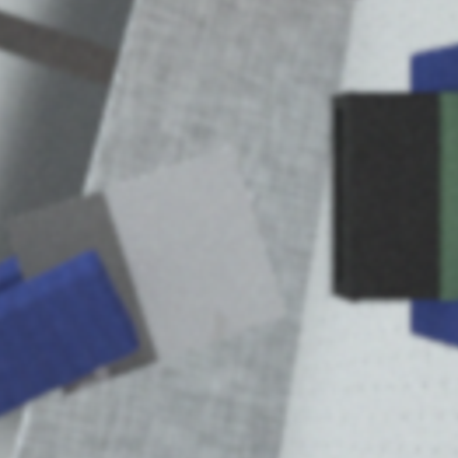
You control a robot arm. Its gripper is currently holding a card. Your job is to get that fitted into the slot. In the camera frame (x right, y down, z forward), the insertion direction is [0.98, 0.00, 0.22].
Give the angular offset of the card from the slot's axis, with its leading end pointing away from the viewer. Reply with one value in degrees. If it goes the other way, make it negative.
-3
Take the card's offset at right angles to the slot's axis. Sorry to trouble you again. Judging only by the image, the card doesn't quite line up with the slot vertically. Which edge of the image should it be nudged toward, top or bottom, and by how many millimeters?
Top, 4.6 mm
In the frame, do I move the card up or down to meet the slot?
up
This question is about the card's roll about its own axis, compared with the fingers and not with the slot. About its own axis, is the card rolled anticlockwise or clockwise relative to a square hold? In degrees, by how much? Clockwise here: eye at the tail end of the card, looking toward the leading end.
14° anticlockwise
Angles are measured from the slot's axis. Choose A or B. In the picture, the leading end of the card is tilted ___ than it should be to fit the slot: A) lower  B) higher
B
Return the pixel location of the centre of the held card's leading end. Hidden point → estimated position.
[259, 230]
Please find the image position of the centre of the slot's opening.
[338, 196]
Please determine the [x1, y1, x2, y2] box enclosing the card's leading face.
[231, 146, 288, 314]
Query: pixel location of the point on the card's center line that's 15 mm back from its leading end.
[156, 266]
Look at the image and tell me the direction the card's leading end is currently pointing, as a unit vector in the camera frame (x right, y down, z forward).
[0.94, -0.31, 0.17]
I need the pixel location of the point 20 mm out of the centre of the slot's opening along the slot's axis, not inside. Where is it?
[199, 196]
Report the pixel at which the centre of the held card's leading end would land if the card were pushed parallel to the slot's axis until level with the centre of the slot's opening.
[338, 229]
